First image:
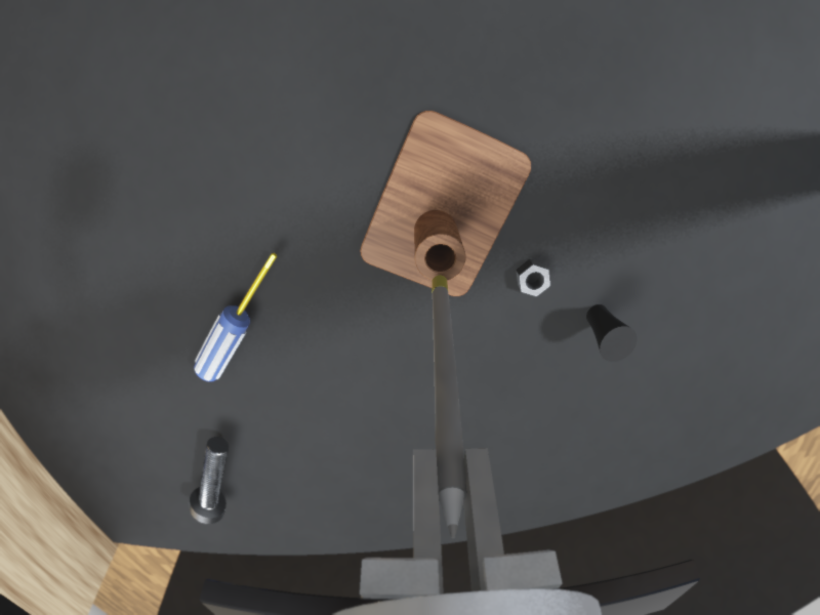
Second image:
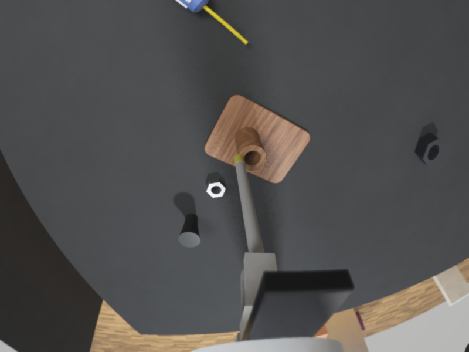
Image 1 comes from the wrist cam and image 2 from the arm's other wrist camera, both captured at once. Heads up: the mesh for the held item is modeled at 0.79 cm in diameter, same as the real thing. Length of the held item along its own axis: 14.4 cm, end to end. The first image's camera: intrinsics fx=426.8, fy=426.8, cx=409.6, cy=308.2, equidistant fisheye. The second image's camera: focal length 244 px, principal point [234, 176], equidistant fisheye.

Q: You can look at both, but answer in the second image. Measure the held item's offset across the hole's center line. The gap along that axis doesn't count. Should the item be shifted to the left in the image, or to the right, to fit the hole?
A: It should be shifted to the right.

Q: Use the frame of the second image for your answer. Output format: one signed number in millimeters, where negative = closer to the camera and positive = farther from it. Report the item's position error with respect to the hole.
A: -3.9

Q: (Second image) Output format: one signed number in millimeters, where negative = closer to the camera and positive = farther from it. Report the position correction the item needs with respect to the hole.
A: 3.9

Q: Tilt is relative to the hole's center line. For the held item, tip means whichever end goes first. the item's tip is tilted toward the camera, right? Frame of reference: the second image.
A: no
